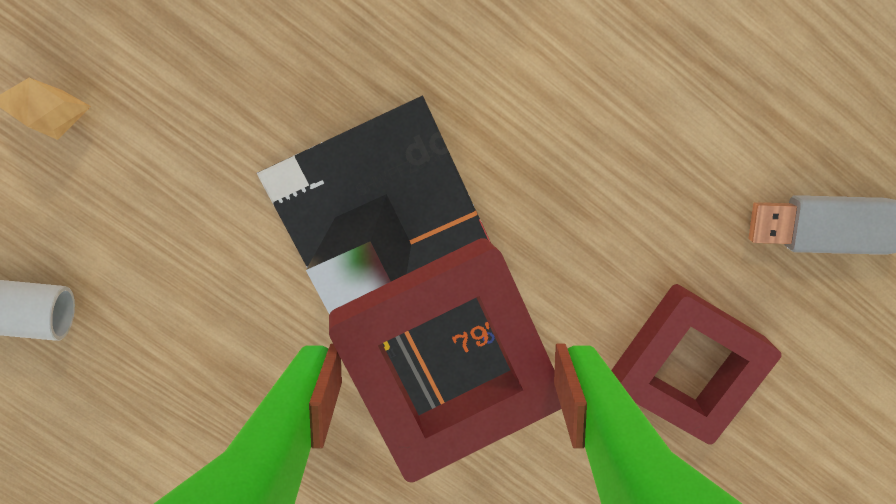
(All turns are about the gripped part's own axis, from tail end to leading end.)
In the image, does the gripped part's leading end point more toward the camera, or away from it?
away
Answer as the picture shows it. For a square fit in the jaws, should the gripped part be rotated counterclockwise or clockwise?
clockwise
